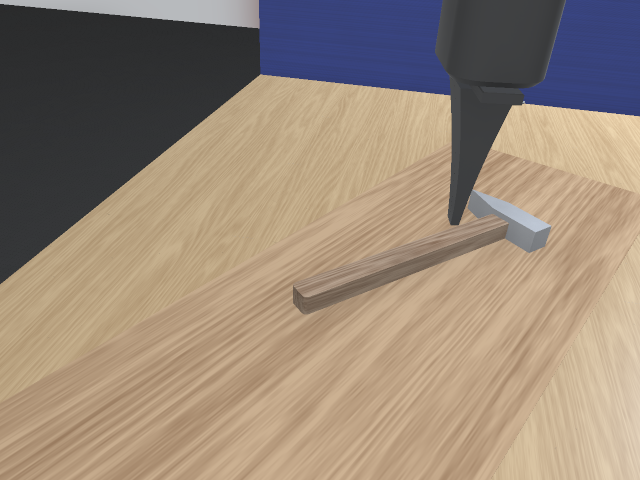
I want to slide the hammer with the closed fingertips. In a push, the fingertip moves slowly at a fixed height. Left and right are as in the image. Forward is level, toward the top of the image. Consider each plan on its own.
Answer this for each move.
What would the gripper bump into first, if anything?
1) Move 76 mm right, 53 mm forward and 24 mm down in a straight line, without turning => Nothing
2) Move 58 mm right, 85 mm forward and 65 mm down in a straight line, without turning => The hammer
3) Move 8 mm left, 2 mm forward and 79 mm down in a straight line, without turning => The table
